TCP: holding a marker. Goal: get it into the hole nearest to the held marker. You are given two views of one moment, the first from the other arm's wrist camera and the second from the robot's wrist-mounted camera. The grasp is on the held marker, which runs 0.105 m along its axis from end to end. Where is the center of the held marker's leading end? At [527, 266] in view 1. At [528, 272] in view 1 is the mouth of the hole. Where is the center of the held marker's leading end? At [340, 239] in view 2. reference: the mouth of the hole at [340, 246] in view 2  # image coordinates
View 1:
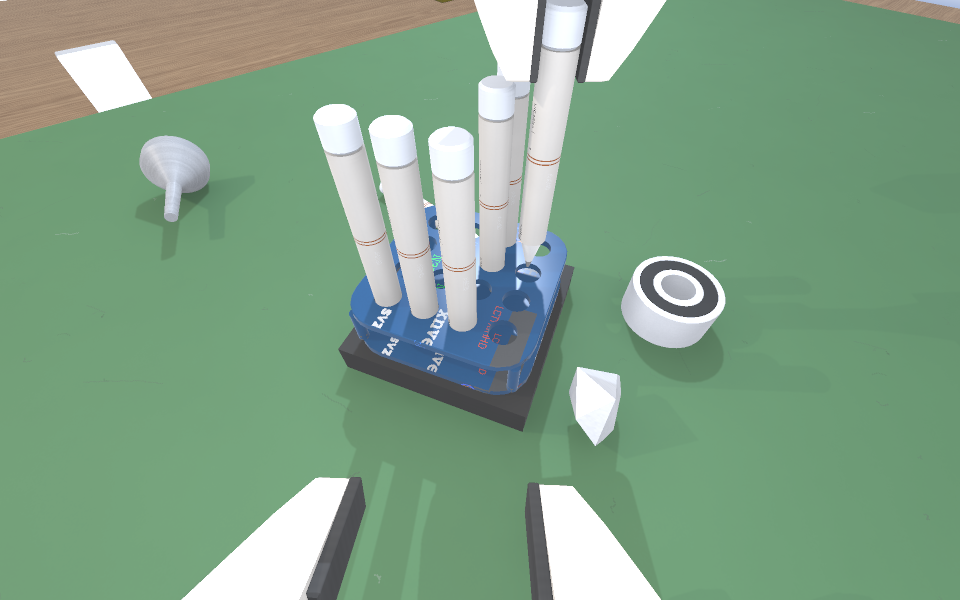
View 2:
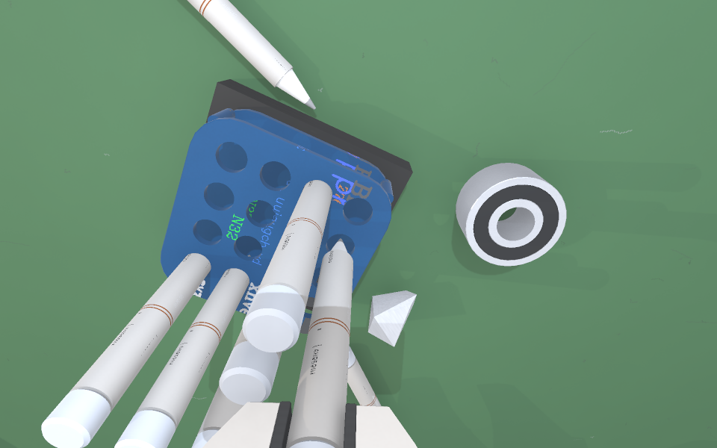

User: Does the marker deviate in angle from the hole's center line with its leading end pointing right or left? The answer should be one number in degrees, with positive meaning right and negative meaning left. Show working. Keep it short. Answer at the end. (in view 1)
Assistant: Leading end at [527, 266]
50 mm back along its center line: [540, 176]
If it were straight, that would be at [539, 175]
The difference has a component of 1.3 px right
At about 2.63 px/mm, that's 1.3 / 2.63 = 0.5 mm
Its rear end leans asin(0.5 / 50) = 1° that way, so its leading end points left
So: -1
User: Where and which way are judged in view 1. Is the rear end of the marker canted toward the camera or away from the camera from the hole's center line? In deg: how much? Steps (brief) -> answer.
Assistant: If it were straight, the marker would be seen about 44° from end-on
It's seen about 44° from end-on
Its rear end leans 44 - 44 = 0°
So: 0°
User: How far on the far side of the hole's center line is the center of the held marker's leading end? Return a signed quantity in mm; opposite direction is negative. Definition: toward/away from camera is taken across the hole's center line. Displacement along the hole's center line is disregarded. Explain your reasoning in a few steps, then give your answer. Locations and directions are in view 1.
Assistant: View 1: leading end at [527, 266], hole at [528, 272]
View 2: leading end at [340, 239], hole at [340, 246]
Let g be the gap along the axis, d the offset away from view 1's camera, and s the offset to the right in view 1
s ≈ -0.7 mm
In view 1 it looks 3.0 mm out along the axis: 0.68 g + 0.73 d = 3.0
In view 2 it looks -3.0 mm out along the axis: 0.48 g - 0.87 d + 0.08 s = -3.0
Solving: g = 0.5 mm, d = 3.7 mm
So: 3.7
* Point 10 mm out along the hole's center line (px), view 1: [530, 257]
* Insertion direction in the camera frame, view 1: [-0.01, 0.63, 0.77]
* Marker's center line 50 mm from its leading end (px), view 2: [331, 315]
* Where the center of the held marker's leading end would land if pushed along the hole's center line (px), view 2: [340, 239]
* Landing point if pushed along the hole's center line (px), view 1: [527, 266]
